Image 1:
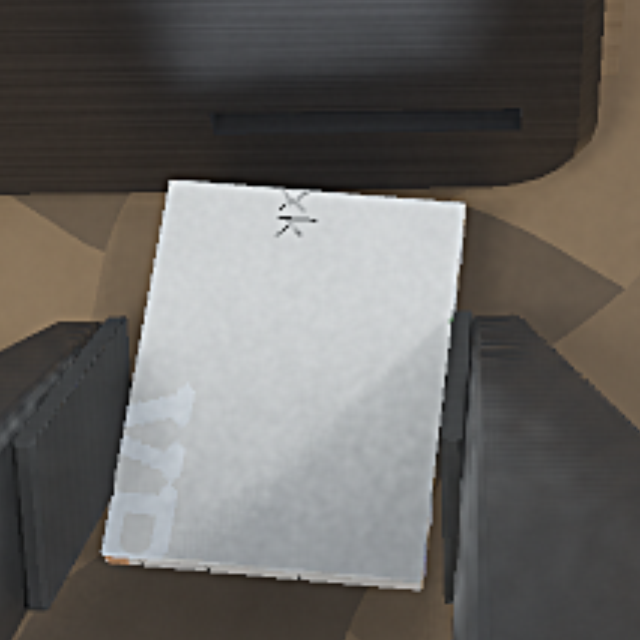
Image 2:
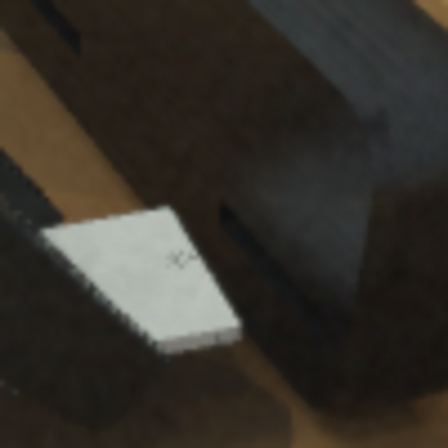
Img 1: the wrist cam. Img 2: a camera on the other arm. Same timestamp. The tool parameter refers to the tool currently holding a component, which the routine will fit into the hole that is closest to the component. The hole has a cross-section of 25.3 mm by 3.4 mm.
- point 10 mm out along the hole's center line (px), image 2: (189, 288)
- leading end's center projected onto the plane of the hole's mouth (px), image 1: (320, 130)
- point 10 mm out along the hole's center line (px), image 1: (364, 230)
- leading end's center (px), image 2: (204, 271)
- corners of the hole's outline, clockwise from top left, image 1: (208, 113), (520, 108), (520, 130), (214, 134)
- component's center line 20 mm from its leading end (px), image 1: (284, 424)
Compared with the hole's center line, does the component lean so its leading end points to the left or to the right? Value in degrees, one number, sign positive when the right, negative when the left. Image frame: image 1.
+6
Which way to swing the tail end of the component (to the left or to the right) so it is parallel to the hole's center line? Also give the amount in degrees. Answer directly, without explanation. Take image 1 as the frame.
right, 6°
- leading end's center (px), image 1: (318, 196)
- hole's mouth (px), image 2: (269, 268)
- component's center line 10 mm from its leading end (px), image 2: (120, 286)
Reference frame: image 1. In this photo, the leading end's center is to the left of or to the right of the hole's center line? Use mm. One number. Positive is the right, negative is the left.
-3.7
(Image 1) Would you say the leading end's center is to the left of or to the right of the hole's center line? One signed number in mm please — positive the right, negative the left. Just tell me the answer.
-3.7
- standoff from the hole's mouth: 6.2 mm
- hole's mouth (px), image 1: (366, 121)
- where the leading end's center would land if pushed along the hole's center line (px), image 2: (253, 259)
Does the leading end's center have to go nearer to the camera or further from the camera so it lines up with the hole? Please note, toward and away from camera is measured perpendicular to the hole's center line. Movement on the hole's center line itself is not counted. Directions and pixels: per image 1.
nearer
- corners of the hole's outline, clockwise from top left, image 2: (221, 198), (325, 318), (321, 344), (218, 222)
